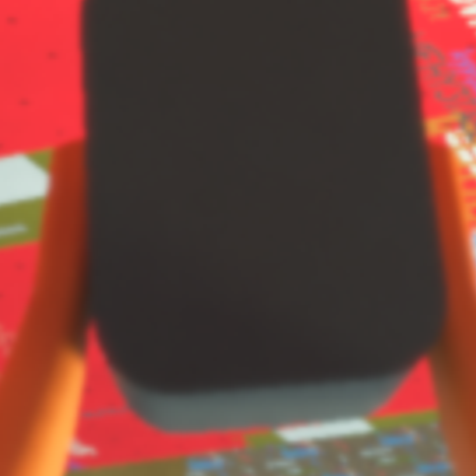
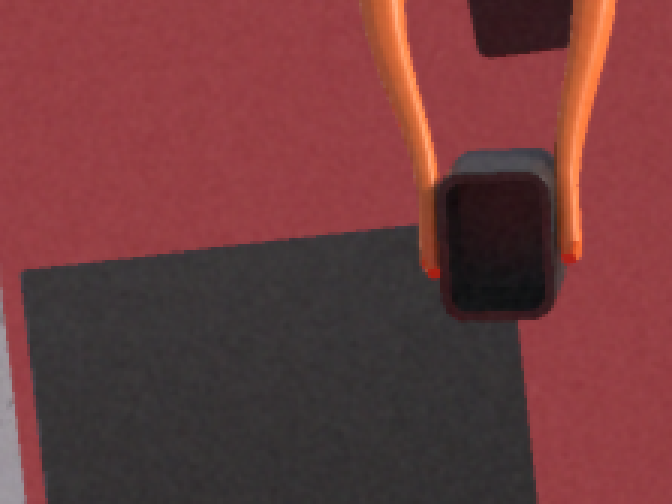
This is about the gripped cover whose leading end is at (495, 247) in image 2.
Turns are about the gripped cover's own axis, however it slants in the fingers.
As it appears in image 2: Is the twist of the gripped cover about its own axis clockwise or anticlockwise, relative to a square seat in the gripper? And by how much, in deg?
Clockwise, 5°
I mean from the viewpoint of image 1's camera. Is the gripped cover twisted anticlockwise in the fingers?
Yes
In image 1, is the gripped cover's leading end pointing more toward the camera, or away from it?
Away
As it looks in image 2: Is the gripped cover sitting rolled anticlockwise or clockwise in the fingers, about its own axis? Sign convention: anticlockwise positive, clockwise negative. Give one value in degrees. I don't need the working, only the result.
-5
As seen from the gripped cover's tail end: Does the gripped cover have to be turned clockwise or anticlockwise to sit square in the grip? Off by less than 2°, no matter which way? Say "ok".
Clockwise
